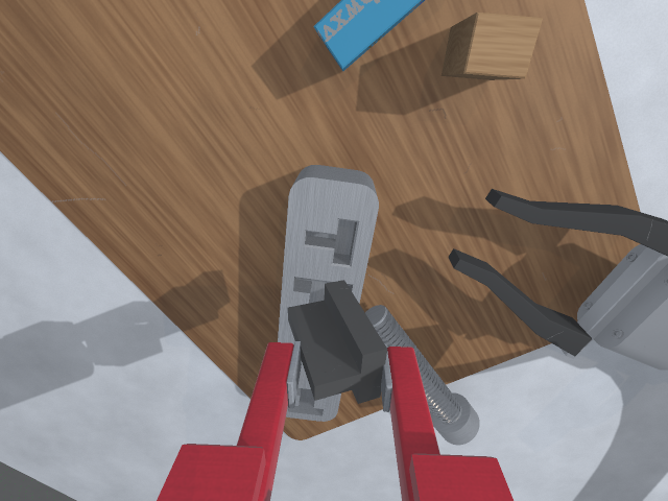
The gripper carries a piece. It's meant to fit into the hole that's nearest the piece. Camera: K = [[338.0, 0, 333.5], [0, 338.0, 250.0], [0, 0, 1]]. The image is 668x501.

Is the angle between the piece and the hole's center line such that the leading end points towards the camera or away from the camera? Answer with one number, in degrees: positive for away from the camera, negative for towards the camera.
-2.6

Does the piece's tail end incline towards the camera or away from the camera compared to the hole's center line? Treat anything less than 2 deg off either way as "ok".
away

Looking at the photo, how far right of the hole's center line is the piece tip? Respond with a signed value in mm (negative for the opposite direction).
-2

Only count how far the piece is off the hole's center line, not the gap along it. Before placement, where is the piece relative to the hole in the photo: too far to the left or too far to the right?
It's too far to the left.

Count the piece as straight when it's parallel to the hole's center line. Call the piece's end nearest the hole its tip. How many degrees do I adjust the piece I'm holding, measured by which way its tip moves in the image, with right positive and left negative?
21.6°

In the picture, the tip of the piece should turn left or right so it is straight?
right

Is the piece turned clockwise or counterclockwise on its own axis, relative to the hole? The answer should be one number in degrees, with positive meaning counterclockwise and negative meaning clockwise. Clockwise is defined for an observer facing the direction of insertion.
6.8

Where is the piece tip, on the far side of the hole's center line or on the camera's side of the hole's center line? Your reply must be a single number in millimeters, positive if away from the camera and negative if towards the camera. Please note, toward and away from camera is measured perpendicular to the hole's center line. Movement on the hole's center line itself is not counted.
13

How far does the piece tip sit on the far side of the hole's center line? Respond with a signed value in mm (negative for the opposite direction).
13
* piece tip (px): (316, 308)
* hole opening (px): (329, 241)
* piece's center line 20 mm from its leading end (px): (331, 341)
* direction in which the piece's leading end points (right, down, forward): [-0.33, -0.49, 0.81]
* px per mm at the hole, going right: 1.9
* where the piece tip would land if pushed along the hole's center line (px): (322, 264)
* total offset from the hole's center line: 14 mm
